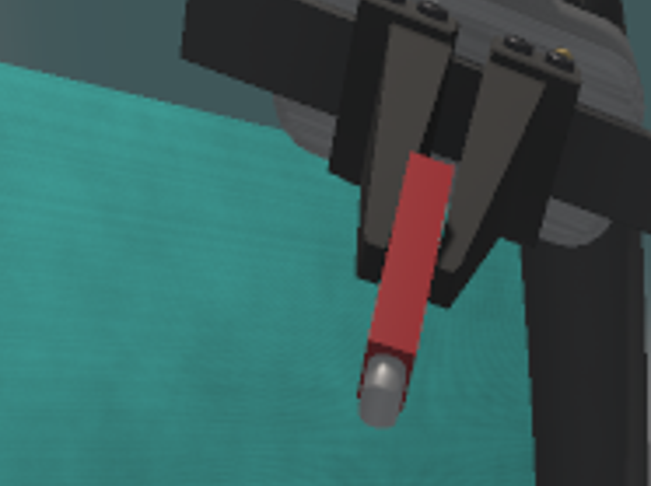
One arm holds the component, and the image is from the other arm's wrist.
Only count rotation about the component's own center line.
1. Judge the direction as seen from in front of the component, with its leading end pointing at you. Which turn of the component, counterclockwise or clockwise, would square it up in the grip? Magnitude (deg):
0°
